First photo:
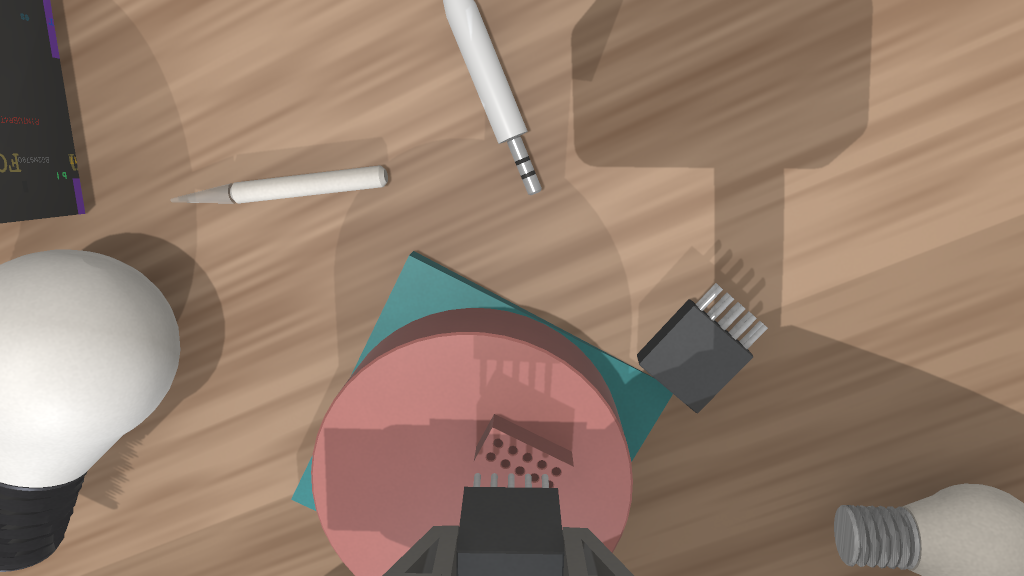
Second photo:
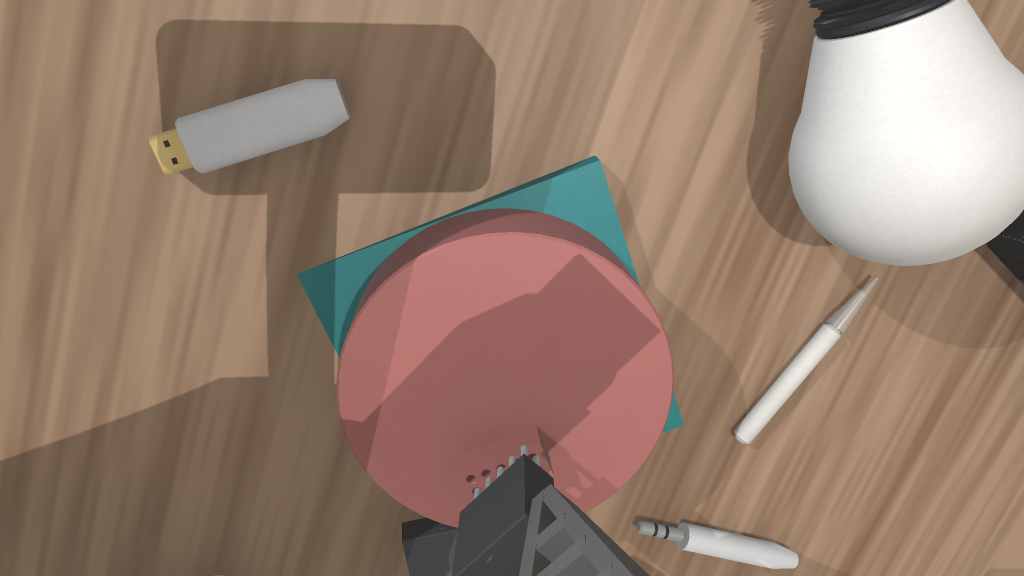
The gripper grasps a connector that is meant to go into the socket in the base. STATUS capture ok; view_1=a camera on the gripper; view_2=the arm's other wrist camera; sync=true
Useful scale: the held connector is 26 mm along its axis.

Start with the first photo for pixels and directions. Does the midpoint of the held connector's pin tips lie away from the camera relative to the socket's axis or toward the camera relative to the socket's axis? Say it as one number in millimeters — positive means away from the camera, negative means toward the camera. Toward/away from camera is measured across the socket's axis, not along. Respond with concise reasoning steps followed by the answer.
The first photo: tip at (511, 483), socket at (523, 464)
The second photo: tip at (506, 474), socket at (504, 475)
Let g be the gap along the axis, d the offset away from the first photo's camera, and s the offset to the right in the first photo
s ≈ -2.5 mm
In the first photo it looks 4.0 mm out along the axis: 0.46 g + 0.89 d + 0.02 s = 4.0
In the second photo it looks -0.1 mm out along the axis: 0.58 g - 0.62 d + 0.53 s = -0.1
Solving: g = 4.5 mm, d = 2.2 mm
=> +2.2
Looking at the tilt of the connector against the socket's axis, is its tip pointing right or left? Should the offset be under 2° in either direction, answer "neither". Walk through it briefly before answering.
Tip at (511, 483)
20 mm back along its center line: (510, 547)
If it were straight, that would be at (507, 539)
The difference has a component of 2.8 px right
At about 5.53 px/mm, that's 2.8 / 5.53 = 0.5 mm
Its tail end leans asin(0.5 / 20) = 1° that way, so its tip points left
=> neither
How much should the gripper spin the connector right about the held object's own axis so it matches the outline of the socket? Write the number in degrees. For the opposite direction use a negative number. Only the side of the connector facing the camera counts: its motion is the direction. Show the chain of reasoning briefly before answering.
Across its tip, its midline runs from (474, 483) to (547, 484)
Matched to the socket, that would run from (478, 468) to (543, 497)
So it's rolled about 26° left
=> +26
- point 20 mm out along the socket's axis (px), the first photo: (522, 515)
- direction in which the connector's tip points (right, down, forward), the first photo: [0.01, -0.31, 0.95]
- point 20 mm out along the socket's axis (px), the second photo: (510, 538)
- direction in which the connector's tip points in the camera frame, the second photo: [0.01, -0.31, 0.95]
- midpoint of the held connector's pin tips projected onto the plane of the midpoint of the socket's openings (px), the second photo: (505, 462)
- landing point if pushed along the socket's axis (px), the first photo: (511, 473)
